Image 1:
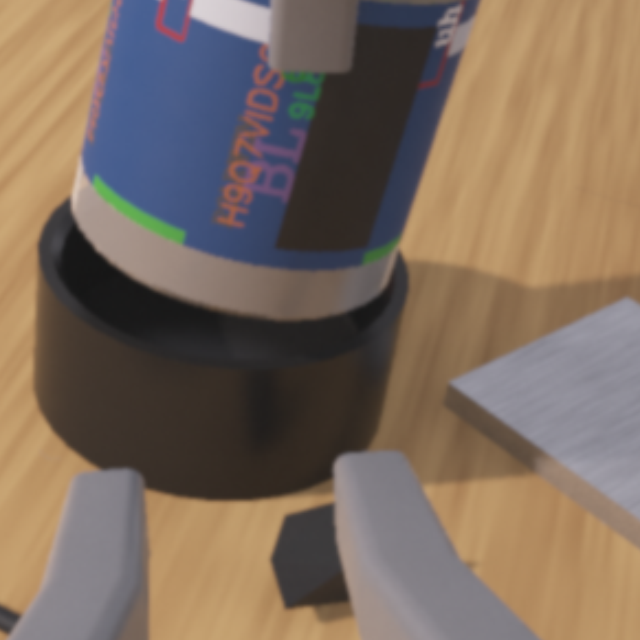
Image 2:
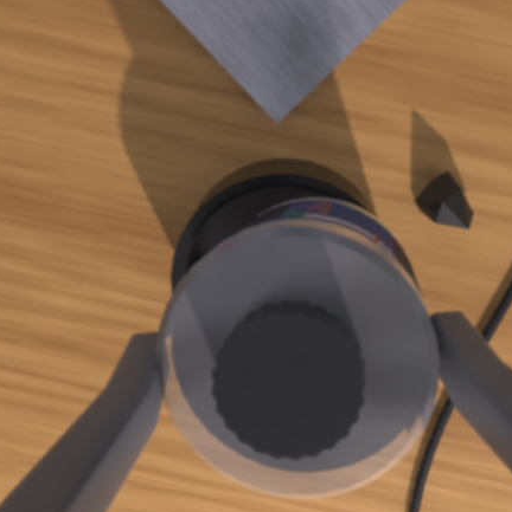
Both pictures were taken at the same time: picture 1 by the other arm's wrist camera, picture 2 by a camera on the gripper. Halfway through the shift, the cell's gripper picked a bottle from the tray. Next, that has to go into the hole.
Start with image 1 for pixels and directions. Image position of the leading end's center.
[229, 237]

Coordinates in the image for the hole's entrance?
[223, 256]

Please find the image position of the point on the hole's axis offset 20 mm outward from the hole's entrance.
[233, 175]

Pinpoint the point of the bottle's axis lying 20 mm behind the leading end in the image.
[253, 149]

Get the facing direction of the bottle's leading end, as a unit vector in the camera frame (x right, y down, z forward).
[-0.20, 0.84, 0.50]

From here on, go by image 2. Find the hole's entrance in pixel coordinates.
[282, 285]

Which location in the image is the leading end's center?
[316, 294]

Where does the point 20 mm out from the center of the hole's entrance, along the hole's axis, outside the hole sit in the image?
[281, 304]

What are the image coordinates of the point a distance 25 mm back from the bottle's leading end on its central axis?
[310, 312]

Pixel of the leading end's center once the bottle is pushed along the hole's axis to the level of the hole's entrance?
[315, 283]

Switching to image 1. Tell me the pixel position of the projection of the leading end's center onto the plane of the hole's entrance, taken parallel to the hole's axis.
[223, 286]

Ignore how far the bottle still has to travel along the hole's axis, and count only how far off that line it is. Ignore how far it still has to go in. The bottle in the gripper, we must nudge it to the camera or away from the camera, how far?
Away from the camera, 11.5 mm.

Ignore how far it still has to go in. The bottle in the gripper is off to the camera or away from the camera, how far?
To the camera, 11.5 mm.

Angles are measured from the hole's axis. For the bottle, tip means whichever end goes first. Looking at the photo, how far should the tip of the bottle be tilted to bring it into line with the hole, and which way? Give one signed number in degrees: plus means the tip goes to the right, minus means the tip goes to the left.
6.9°

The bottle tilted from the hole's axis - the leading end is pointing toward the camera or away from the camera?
Toward

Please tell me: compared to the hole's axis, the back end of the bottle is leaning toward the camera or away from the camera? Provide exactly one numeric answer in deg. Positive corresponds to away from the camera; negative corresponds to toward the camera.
5.5

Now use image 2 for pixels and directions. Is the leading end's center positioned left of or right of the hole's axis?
Right

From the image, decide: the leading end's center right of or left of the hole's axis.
Right
